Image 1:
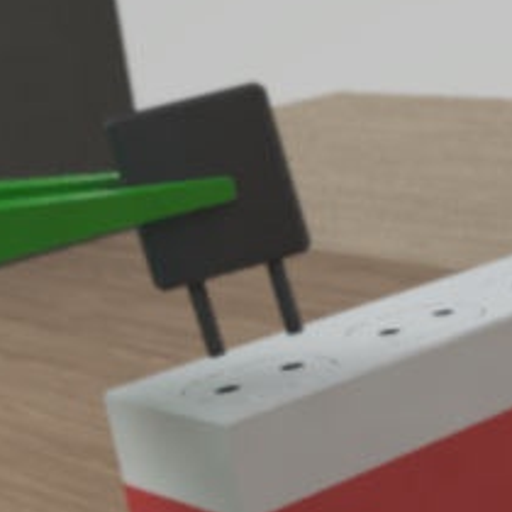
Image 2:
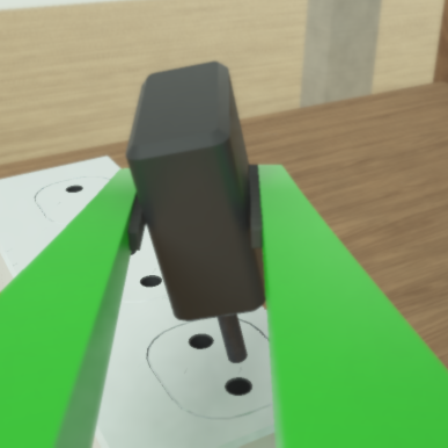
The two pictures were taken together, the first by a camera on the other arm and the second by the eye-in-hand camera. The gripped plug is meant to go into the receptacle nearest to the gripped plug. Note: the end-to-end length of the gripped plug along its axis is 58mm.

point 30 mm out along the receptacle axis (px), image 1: [236, 256]

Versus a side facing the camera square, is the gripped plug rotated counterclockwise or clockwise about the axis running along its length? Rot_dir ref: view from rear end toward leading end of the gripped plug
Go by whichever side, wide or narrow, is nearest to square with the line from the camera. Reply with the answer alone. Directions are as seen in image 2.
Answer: clockwise
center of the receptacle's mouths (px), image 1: [260, 377]
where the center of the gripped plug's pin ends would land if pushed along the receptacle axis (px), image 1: [264, 381]
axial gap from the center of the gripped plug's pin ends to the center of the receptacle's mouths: 9.1 mm
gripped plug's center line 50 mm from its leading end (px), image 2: [188, 137]
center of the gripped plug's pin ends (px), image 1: [257, 345]

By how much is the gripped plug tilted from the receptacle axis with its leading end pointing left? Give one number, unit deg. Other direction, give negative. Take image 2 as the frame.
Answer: -9.9

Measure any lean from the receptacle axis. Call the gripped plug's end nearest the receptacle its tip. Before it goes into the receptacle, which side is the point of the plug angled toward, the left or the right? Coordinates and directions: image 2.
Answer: It's angled toward the right.

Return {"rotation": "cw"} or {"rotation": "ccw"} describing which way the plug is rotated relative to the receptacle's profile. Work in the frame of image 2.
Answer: {"rotation": "cw"}

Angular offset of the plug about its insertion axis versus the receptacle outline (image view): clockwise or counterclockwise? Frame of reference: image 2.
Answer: clockwise
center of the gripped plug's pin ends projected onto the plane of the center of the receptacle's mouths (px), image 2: [238, 361]
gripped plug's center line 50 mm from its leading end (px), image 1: [193, 138]
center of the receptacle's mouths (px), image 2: [219, 362]
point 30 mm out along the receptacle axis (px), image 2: [214, 250]
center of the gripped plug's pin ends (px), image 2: [237, 328]

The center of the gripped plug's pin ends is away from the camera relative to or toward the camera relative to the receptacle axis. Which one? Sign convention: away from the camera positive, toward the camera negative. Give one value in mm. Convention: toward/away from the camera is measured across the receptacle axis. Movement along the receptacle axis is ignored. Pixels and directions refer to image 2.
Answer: +0.4

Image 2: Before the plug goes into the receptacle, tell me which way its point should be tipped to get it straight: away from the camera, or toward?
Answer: Toward

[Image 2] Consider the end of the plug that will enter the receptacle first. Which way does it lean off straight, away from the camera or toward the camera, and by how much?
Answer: Away from the camera, 5.0°
